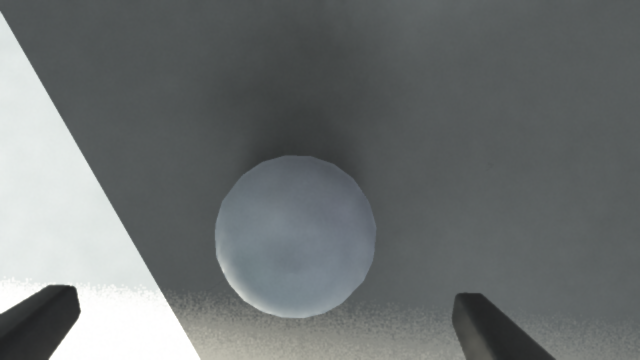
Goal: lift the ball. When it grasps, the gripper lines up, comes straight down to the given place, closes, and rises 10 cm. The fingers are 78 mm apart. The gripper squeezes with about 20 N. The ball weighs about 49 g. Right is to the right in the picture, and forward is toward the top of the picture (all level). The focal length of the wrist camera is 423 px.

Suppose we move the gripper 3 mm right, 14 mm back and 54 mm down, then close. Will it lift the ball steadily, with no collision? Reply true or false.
true

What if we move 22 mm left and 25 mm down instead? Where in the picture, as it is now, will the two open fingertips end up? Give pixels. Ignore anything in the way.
[45, 241] and [342, 248]

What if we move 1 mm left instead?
[74, 300] and [448, 307]

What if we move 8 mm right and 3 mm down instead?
[125, 290] and [486, 297]

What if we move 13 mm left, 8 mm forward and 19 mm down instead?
[60, 223] and [380, 229]

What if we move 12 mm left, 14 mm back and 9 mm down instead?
[63, 324] and [387, 331]

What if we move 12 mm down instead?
[107, 267] and [437, 274]
